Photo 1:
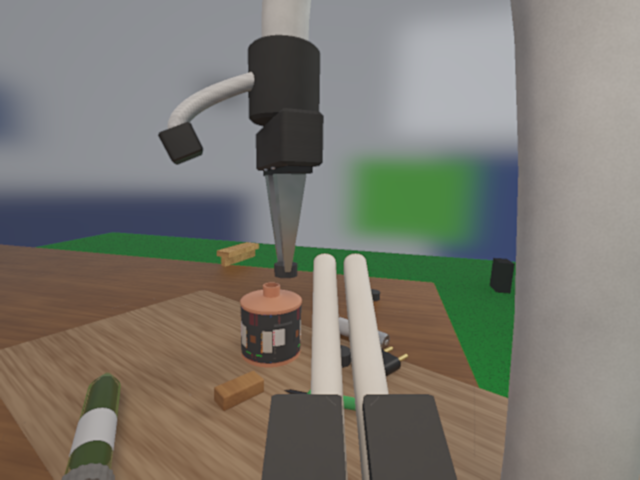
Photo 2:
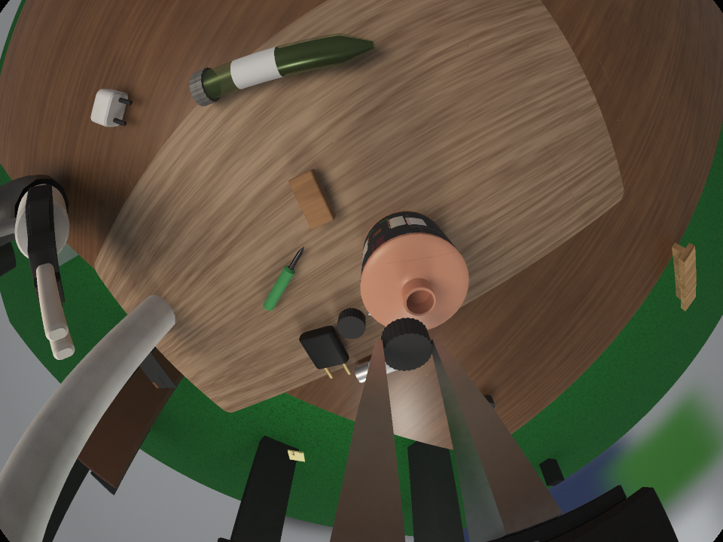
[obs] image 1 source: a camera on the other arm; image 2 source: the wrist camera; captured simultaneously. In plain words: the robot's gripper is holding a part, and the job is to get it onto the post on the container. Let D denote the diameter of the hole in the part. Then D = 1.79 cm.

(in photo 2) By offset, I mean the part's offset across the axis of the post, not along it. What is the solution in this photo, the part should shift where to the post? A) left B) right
B
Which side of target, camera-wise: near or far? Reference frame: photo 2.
Far.
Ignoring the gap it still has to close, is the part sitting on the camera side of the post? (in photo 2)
No
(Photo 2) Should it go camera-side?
Yes.
